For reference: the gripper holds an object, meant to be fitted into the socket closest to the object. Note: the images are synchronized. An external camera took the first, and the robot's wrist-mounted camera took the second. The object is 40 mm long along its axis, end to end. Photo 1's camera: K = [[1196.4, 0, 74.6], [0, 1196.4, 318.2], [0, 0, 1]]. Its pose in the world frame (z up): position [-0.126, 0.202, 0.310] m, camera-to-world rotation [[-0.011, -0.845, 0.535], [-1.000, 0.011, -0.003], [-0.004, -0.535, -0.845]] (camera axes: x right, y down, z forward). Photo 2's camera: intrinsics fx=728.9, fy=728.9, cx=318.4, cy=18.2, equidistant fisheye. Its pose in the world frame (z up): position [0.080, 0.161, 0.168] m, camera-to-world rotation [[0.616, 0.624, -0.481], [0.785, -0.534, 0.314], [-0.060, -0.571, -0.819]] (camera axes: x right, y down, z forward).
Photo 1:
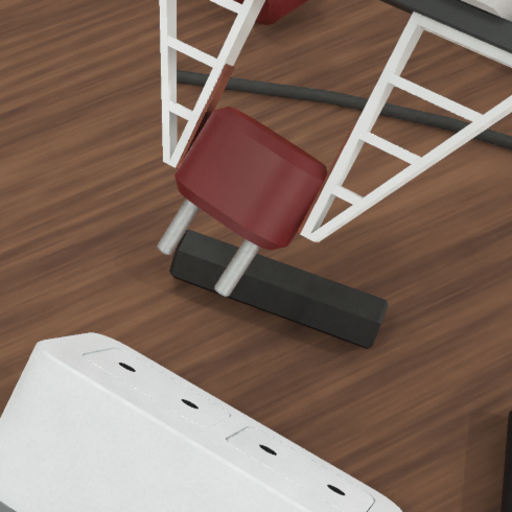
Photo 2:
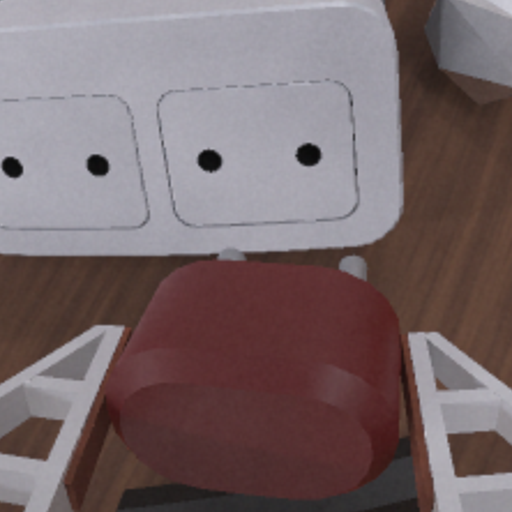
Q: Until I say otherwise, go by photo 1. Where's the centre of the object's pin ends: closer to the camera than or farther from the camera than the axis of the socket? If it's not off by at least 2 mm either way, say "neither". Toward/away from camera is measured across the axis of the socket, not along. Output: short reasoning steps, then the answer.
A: Photo 1: tip at (191, 272), socket at (158, 385)
Photo 2: tip at (292, 262), socket at (258, 158)
Let g be the gap along the axis, d the offset away from photo 1's camera, and s the offset to the right in photo 1
s ≈ -5.6 mm
In photo 1 it looks 29.7 mm out along the axis: 0.97 g + 0.23 d = 29.7
In photo 2 it looks 15.3 mm out along the axis: 0.44 g + 0.79 d + 0.44 s = 15.3
Solving: g = 29.1 mm, d = 6.3 mm
Answer: Farther
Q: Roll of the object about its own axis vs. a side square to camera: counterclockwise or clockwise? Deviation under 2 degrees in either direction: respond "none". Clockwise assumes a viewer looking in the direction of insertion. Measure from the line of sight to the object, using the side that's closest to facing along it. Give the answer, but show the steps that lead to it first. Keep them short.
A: Across its tip, its midline runs from (156, 247) to (227, 297)
Square to the camera, that would run from (153, 248) to (230, 296)
So it's rolled about 18° clockwise
Answer: Clockwise
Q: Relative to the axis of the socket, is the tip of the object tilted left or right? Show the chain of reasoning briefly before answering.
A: Tip at (191, 272)
30 mm back along its center line: (254, 171)
If it were straight, that would be at (245, 166)
The difference has a component of 10.9 px right
At about 4.01 px/mm, that's 10.9 / 4.01 = 2.7 mm
Its rear end leans asin(2.7 / 30) = 5° that way, so its tip points left
Answer: Left
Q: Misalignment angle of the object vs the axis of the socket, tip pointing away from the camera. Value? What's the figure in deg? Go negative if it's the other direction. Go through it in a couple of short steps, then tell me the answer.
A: If it were straight, the object would be seen about 82° from end-on
It's seen about 79° from end-on
Its rear end leans 82 - 79 = 3° closer to the camera, so its tip points farther from the camera
Answer: 3
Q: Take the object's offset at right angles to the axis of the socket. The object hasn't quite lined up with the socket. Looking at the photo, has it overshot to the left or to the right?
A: It has overshot to the left.
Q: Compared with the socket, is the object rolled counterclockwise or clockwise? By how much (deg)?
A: 4 degrees clockwise
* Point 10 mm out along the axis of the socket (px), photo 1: (175, 351)
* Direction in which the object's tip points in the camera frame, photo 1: [-0.50, 0.82, 0.28]
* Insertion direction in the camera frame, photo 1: [-0.43, 0.88, 0.22]
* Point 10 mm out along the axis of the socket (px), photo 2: (254, 182)
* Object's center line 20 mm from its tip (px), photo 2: (271, 339)
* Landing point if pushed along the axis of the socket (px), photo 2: (297, 178)
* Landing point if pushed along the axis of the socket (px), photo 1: (141, 370)
